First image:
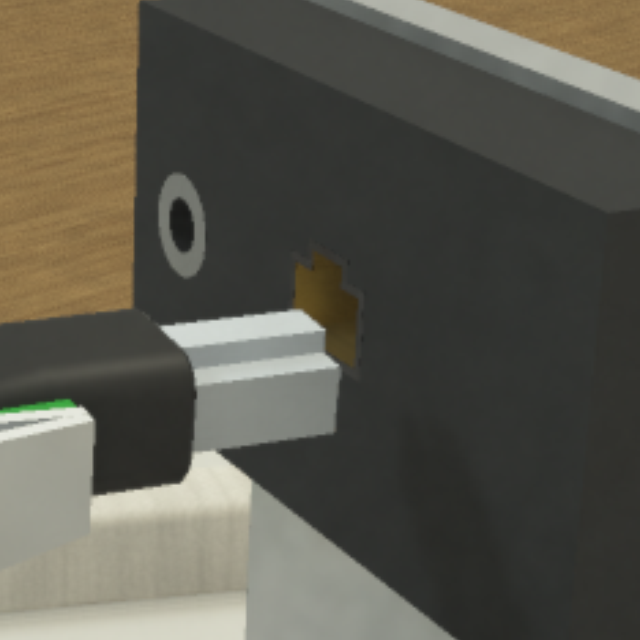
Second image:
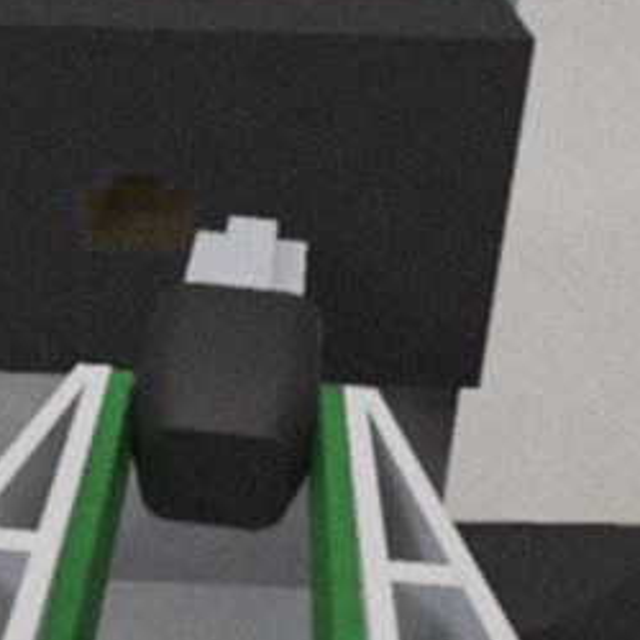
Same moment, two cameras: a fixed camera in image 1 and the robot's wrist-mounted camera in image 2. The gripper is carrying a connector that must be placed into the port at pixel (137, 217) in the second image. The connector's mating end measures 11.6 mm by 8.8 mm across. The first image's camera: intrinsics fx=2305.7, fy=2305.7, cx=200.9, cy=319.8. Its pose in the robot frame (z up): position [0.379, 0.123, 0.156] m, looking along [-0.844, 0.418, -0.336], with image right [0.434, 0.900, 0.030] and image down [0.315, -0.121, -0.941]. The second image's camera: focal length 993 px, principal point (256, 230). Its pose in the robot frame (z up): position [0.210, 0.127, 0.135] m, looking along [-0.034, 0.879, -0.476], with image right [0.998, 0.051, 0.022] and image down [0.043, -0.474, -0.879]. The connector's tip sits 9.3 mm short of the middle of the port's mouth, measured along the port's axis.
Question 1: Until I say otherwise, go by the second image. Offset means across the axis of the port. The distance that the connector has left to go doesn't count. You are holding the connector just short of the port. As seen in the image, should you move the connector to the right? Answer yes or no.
No
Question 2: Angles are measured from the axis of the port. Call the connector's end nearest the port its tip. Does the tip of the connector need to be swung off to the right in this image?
No.
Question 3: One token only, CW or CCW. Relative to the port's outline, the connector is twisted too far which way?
CW
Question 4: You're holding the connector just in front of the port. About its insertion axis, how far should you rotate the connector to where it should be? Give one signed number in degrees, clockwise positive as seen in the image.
-4°
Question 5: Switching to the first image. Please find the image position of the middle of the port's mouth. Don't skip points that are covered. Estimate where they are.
(325, 314)
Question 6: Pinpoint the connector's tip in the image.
(310, 374)
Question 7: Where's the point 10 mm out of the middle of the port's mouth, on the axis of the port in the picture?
(235, 327)
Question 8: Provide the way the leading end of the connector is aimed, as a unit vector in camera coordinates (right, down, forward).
[0.91, -0.11, 0.40]
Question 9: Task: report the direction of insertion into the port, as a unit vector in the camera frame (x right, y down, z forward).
[0.89, -0.13, 0.44]
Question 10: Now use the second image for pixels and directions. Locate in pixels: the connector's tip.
(249, 262)
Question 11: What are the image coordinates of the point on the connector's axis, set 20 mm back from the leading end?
(232, 371)
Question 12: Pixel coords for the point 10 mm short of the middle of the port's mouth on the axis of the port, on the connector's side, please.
(125, 260)
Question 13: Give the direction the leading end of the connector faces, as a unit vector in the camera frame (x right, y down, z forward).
[0.07, -0.47, 0.88]
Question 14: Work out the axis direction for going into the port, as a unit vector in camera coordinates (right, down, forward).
[0.03, -0.48, 0.88]
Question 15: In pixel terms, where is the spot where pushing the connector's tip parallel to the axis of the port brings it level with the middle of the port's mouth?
(252, 222)
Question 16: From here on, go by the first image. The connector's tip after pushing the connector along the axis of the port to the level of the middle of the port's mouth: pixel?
(396, 360)
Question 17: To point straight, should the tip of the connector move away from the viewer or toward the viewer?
away
